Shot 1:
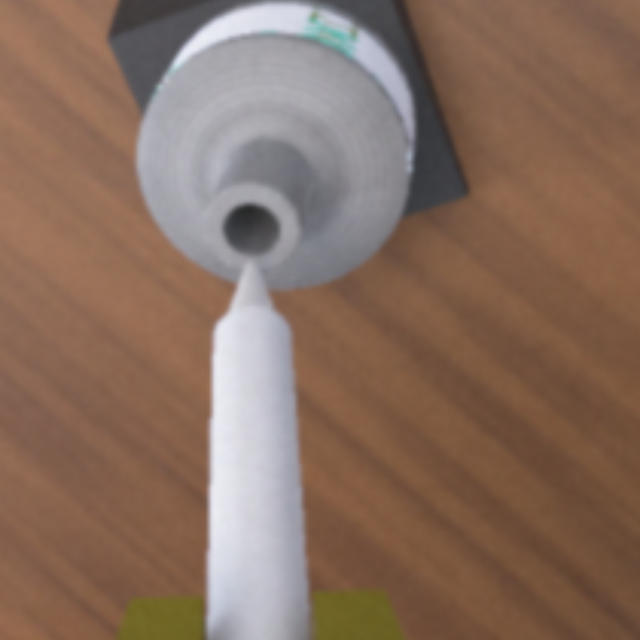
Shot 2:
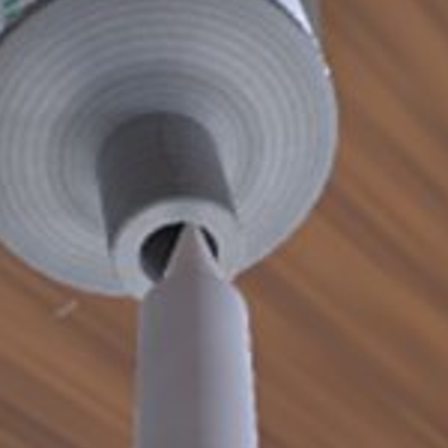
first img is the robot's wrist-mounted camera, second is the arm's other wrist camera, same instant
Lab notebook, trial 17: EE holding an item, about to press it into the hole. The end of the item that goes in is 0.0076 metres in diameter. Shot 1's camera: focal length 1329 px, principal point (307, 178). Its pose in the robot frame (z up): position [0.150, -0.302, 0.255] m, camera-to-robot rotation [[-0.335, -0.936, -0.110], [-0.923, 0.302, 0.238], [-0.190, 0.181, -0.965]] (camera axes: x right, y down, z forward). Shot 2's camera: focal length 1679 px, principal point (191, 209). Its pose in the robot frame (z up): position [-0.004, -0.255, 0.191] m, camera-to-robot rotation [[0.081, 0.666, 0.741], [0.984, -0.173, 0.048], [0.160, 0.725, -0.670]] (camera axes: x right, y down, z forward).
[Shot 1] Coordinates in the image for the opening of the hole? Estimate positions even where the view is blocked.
(251, 230)
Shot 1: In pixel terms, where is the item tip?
(251, 266)
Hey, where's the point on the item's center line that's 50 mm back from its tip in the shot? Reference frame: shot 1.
(256, 516)
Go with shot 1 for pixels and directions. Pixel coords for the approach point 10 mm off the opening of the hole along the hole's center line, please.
(240, 262)
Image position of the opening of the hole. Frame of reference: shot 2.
(178, 255)
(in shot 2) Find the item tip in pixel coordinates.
(191, 229)
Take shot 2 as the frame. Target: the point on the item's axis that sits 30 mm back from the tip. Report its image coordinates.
(194, 395)
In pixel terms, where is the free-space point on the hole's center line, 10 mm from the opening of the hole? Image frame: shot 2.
(191, 314)
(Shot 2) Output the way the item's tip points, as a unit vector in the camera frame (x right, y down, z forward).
[-0.01, -0.45, 0.89]
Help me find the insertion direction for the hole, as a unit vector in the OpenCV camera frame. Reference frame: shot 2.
[-0.14, -0.55, 0.83]
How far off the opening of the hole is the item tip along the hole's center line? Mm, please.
2.1 mm
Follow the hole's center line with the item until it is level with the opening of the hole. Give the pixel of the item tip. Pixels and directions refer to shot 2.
(188, 217)
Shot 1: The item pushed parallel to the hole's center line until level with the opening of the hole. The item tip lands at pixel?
(253, 259)
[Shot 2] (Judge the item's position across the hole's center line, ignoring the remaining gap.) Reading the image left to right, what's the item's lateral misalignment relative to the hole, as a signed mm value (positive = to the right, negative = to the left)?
+1.9 mm
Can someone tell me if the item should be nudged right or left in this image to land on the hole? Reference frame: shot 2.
It should be nudged left.
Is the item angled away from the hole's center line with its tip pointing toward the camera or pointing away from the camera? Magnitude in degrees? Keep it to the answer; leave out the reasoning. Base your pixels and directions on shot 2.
away, 8°
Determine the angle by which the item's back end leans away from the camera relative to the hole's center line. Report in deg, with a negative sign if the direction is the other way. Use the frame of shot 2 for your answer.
-8
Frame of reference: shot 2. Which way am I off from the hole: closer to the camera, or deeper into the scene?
Closer to the camera.
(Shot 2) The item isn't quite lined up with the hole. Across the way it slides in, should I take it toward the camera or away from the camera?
away
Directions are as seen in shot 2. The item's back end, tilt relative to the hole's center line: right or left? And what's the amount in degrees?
left, 6°
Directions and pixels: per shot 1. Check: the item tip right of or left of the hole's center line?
right
